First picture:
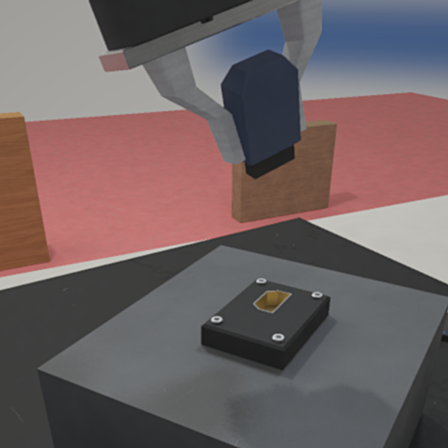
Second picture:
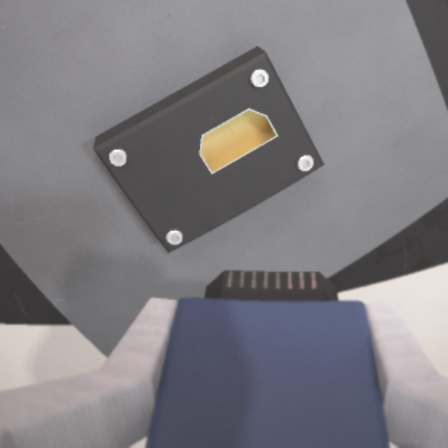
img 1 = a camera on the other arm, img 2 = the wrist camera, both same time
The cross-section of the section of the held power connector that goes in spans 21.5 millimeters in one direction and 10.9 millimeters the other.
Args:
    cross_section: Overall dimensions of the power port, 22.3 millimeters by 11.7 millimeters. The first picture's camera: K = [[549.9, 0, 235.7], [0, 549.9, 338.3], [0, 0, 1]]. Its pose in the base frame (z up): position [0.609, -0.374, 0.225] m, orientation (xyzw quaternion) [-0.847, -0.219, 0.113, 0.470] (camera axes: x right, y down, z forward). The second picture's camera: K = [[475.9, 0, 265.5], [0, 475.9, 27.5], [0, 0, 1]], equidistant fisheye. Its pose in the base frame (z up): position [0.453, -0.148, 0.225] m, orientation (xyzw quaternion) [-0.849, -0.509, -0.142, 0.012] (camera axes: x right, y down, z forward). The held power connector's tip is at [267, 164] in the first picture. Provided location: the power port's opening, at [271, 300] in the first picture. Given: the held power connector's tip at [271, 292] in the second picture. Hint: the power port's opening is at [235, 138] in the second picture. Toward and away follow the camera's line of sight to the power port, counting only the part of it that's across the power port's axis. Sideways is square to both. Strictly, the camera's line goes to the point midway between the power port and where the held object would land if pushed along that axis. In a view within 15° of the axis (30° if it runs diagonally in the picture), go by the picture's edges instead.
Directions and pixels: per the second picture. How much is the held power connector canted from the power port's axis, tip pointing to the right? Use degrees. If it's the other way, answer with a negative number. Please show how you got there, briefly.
Tip at [271, 292]
20 mm back along its center line: [269, 393]
If it were straight, that would be at [311, 376]
The difference has a component of 45.9 px to the left
At about 7.39 px/mm, that's 45.9 / 7.39 = 6.2 mm
Its back end leans asin(6.2 / 20) = 18° that way, so its tip points to the right
=> 18

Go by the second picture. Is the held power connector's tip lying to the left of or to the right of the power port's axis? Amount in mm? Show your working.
Tip at [271, 292], power port at [235, 138]
Gap along the axis ≈ 68.9 mm
Pushed straight in, it lands at [209, 146]
Its miss has a component of 26.6 px to the left
Scale that way ≈ 3.38 px/mm
Offset = 26.6 / 3.38 = 7.9 mm
=> 7.9 mm left

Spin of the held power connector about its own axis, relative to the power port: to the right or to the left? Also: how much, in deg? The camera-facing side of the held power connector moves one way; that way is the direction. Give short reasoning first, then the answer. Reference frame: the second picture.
Across its tip, its midline runs from [206, 289] to [336, 291]
Matched to the power port, that would run from [215, 307] to [332, 272]
So it's rolled about 27° to the right
=> 27 degrees right
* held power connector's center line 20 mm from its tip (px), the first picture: [263, 120]
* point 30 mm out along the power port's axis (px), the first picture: [274, 244]
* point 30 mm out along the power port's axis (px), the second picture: [259, 181]
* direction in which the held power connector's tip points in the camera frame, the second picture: [0.02, -0.28, 0.96]
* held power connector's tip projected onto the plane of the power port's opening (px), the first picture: [261, 305]

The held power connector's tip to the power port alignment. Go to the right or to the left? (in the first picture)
right

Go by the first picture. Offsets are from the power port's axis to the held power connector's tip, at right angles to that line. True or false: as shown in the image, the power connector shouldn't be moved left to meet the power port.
True
